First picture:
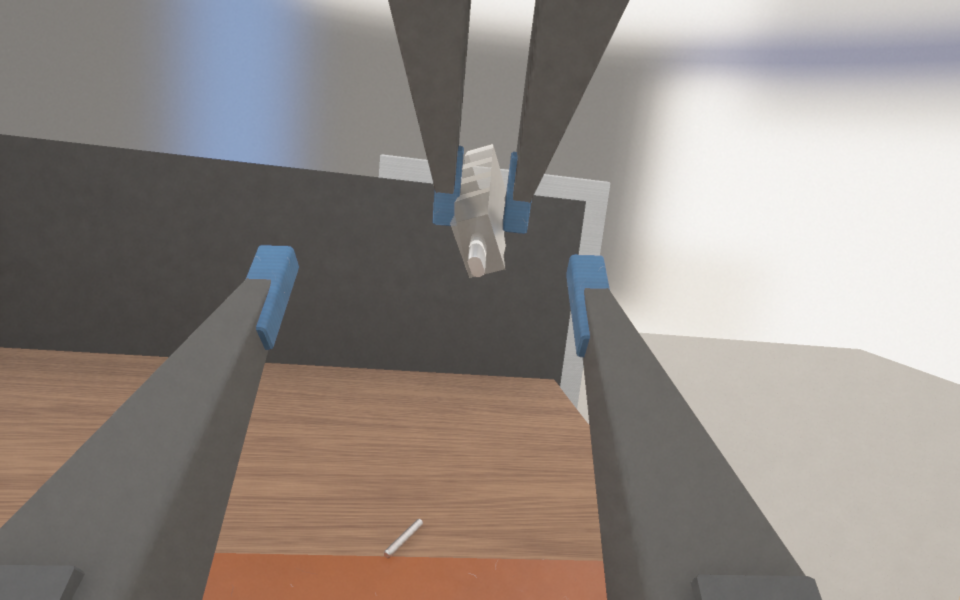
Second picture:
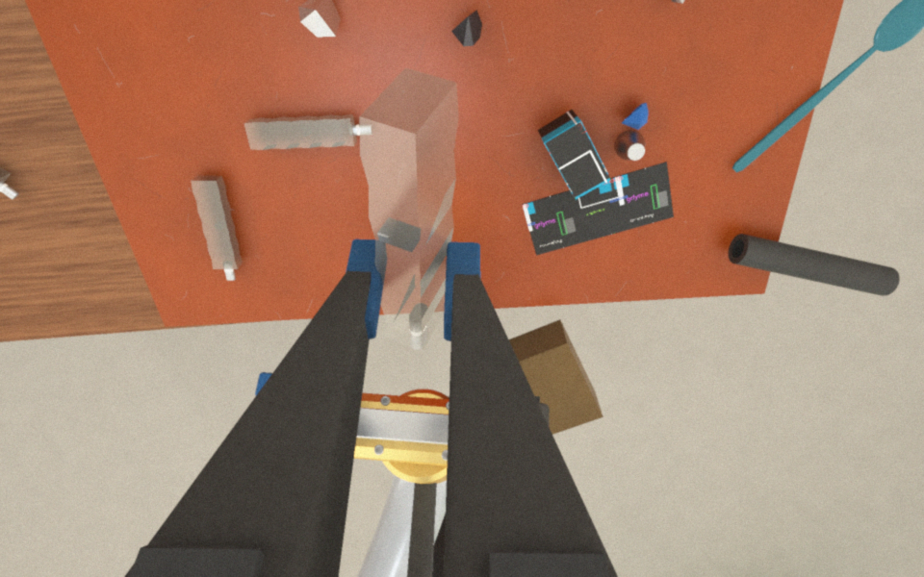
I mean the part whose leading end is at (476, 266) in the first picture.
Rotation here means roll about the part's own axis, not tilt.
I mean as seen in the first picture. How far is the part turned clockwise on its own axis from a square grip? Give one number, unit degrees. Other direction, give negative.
-22

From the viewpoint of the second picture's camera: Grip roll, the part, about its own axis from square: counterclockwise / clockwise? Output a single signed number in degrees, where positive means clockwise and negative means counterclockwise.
22

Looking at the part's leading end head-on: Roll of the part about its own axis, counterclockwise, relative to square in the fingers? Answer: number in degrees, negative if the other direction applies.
22

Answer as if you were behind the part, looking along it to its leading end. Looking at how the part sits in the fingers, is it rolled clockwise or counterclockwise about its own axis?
clockwise
